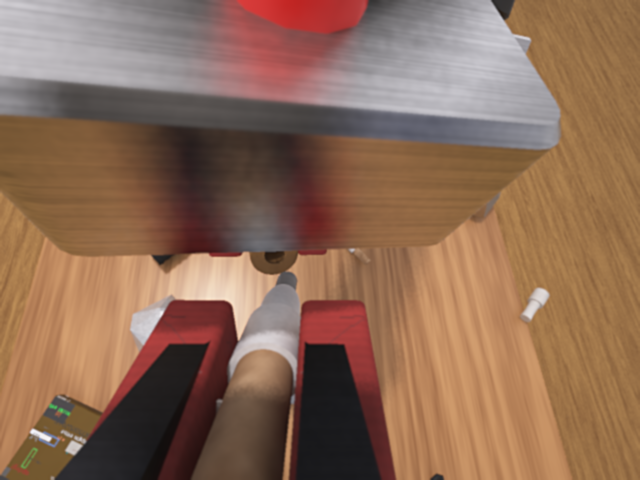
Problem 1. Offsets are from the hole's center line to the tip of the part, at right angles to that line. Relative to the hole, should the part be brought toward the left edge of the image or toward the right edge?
It should be brought toward the left edge.
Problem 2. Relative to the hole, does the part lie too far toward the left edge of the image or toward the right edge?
It lies too far toward the right edge.
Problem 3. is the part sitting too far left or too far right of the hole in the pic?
too far right
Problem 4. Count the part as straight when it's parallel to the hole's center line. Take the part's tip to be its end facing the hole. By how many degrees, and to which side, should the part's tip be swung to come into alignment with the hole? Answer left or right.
11 degrees, left
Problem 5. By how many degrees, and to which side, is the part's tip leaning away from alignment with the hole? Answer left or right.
11 degrees, right
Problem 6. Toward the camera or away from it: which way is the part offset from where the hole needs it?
Away
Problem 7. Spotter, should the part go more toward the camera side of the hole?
Yes
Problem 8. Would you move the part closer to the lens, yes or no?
Yes
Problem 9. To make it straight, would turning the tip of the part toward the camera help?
Yes
